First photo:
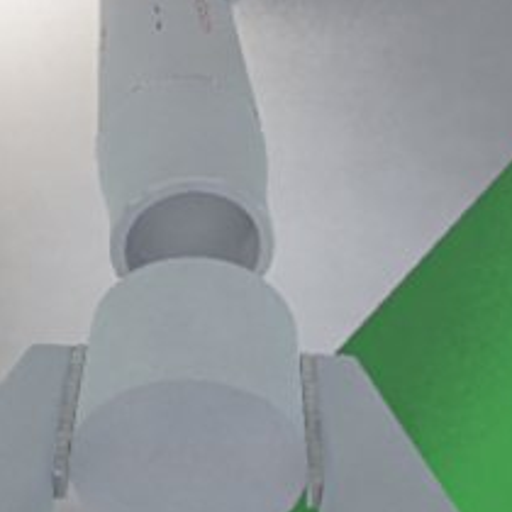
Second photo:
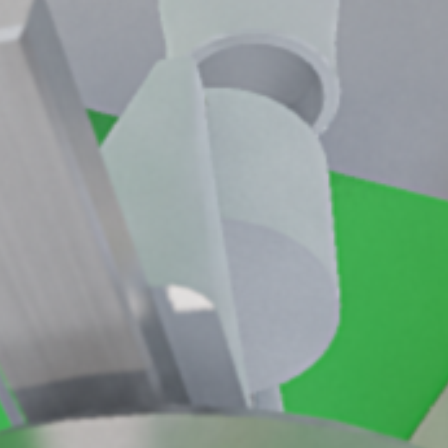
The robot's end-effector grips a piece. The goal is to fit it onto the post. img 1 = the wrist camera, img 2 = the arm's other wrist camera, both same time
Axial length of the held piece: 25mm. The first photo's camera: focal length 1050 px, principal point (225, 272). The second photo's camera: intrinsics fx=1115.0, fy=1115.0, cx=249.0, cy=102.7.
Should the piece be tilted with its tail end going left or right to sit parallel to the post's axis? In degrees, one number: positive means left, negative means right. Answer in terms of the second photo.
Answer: -1

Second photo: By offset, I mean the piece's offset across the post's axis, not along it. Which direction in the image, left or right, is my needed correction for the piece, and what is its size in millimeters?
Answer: Right, 5.3 mm

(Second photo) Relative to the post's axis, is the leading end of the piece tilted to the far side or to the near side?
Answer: far side

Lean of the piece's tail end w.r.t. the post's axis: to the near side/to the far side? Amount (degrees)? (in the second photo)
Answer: 5 degrees to the near side
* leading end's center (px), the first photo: (193, 340)
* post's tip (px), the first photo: (193, 250)
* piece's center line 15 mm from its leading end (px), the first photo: (190, 412)
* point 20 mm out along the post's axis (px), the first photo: (202, 330)
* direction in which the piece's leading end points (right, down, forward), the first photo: [0.00, -0.59, 0.81]
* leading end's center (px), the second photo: (217, 176)
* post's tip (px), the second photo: (253, 99)
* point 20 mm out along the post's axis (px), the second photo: (257, 197)
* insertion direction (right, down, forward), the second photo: [-0.02, -0.66, 0.76]
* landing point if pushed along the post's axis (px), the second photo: (217, 101)
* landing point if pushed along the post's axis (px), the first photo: (186, 277)

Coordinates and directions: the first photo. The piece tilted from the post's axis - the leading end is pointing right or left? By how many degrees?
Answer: 5 degrees right

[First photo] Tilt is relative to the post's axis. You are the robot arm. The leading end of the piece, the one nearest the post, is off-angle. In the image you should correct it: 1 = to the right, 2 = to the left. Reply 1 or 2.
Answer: 2
